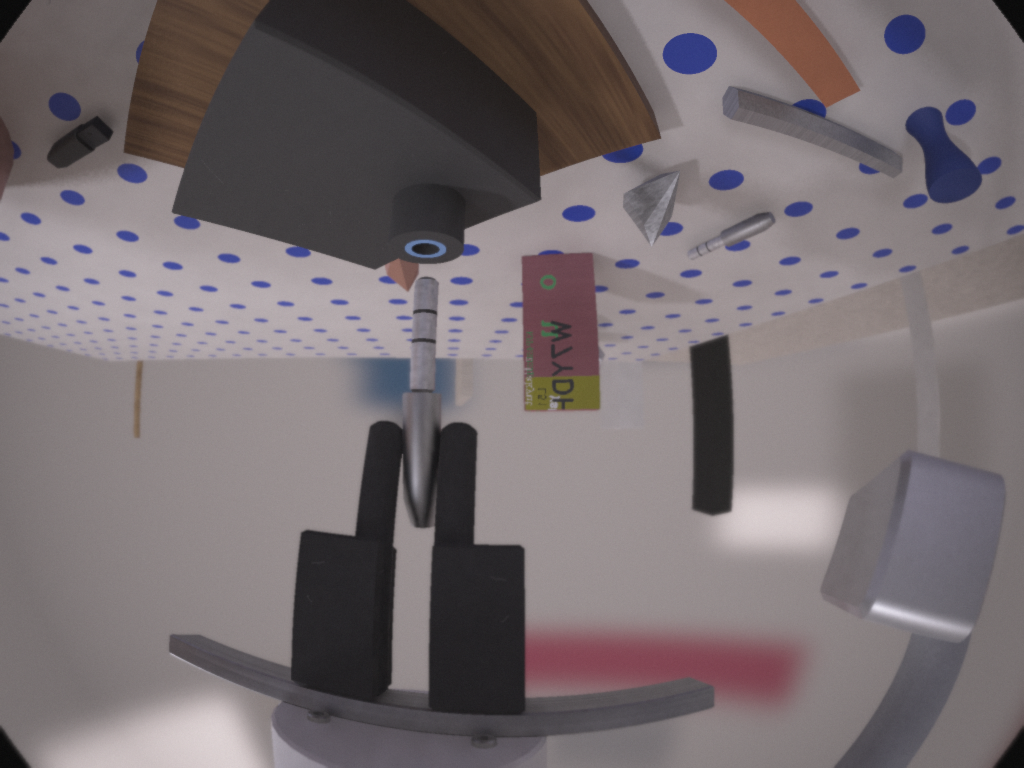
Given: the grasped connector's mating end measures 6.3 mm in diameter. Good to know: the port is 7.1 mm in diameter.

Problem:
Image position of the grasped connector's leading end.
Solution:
(427, 279)
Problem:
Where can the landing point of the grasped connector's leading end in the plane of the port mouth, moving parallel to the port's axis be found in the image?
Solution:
(428, 262)
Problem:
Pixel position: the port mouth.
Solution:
(425, 249)
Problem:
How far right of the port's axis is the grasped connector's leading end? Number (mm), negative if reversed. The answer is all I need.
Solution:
+0.9
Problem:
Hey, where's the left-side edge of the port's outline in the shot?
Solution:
(411, 248)
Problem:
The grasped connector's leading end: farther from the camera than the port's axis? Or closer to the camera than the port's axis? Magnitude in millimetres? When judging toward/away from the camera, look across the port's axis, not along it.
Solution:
Farther, 8.3 mm
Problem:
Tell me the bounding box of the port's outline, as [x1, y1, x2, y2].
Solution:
[411, 242, 439, 254]
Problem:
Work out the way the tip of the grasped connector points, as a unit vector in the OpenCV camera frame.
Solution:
[0.00, -1.00, 0.08]
